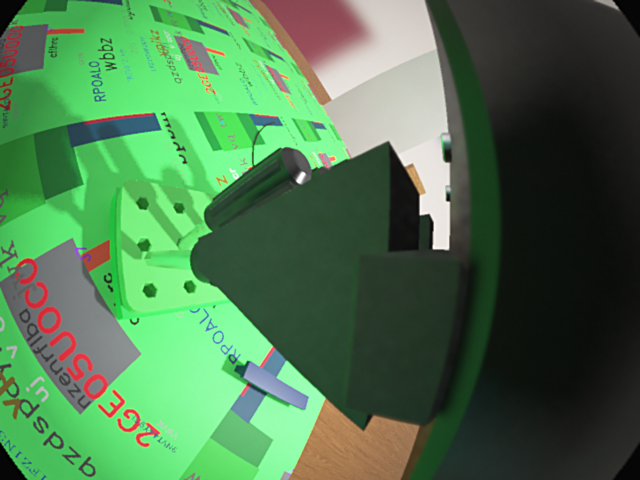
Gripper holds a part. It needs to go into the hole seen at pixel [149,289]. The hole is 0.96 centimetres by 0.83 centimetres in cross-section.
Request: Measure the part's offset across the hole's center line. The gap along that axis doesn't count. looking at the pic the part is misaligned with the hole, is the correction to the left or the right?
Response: to the right
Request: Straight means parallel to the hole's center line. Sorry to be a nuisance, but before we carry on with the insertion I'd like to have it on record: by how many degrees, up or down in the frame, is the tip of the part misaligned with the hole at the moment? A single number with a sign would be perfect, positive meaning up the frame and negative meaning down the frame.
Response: +11.2°
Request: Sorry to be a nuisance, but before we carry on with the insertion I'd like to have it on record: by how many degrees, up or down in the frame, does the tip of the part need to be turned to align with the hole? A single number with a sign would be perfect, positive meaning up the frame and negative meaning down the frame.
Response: -11.2°
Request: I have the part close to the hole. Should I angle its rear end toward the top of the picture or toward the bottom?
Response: Top
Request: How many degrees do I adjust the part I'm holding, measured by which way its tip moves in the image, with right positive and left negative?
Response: 14.3°
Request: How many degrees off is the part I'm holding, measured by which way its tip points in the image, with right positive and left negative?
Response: -14.3°
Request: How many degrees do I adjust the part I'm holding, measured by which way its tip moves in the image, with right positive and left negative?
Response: 14.3°
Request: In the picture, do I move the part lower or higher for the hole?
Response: Move it lower in the picture.
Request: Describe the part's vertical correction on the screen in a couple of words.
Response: Move it down
